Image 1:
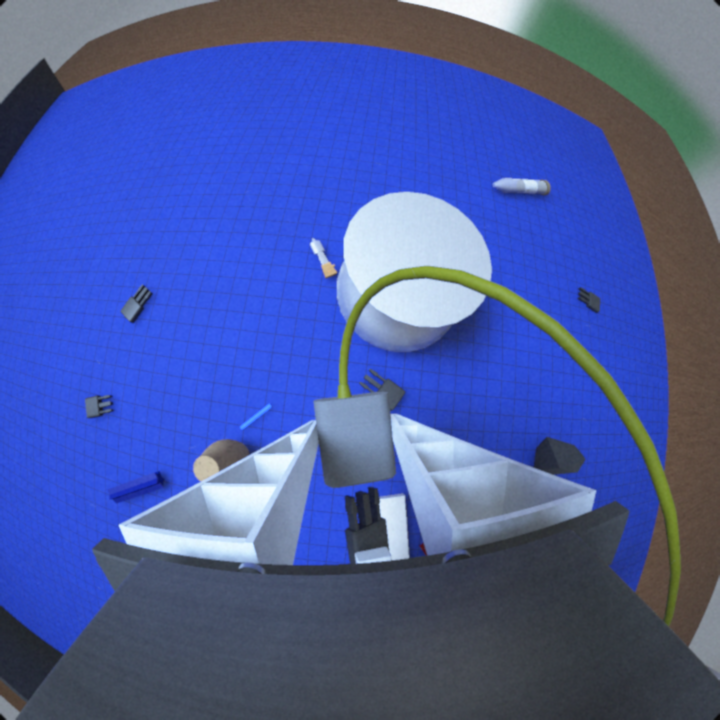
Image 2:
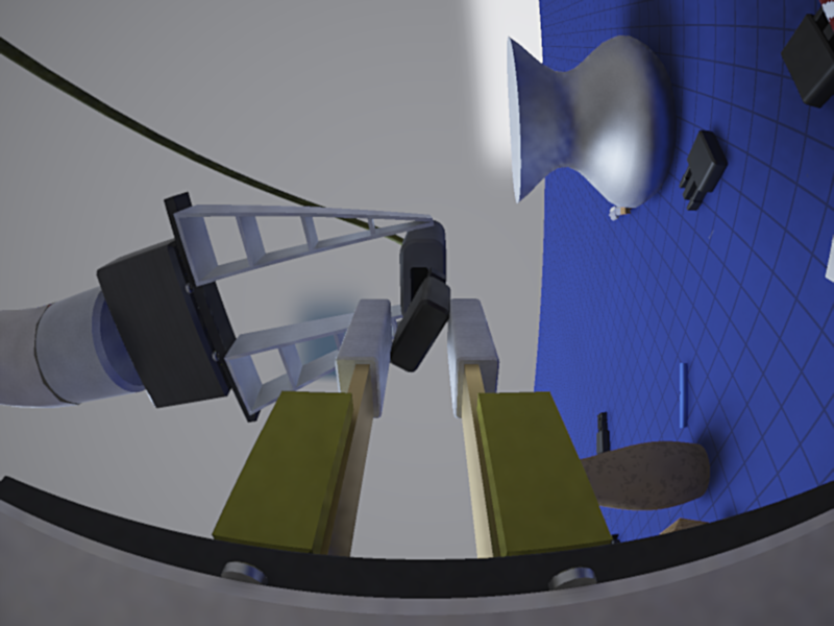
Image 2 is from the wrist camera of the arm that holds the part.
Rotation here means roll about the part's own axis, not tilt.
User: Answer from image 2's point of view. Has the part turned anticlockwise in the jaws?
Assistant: No
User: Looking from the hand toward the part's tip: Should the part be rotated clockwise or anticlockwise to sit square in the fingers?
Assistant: Anticlockwise
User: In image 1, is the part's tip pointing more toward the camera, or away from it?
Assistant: Toward
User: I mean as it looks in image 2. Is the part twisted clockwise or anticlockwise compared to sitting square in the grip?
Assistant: Clockwise
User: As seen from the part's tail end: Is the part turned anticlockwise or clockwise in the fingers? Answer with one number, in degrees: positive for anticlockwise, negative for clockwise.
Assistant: -29
